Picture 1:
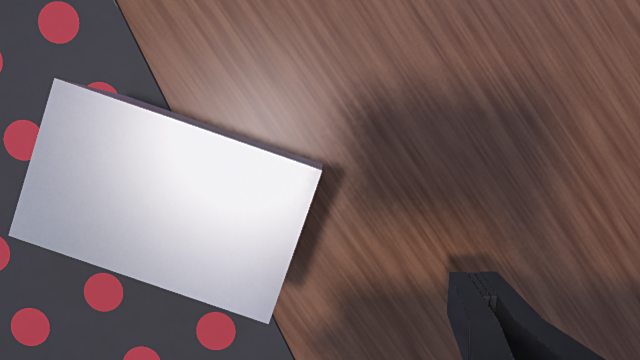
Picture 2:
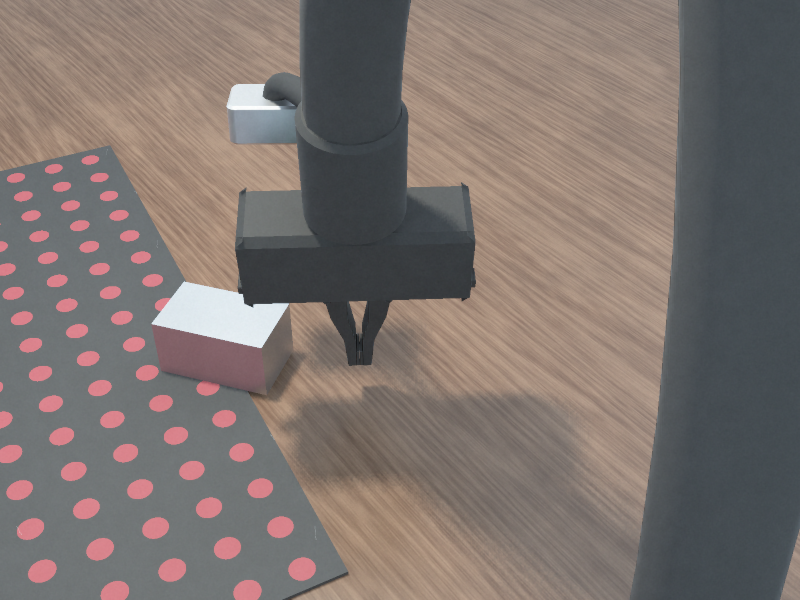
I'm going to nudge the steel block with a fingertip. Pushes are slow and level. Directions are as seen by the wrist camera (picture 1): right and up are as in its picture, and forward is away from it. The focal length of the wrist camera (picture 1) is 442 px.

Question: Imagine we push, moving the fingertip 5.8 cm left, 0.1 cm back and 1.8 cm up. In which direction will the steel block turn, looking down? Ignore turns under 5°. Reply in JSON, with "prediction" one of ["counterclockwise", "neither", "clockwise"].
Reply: {"prediction": "neither"}

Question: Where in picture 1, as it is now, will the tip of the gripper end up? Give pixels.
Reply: [277, 232]

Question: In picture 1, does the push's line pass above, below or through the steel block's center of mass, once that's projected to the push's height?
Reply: Through it
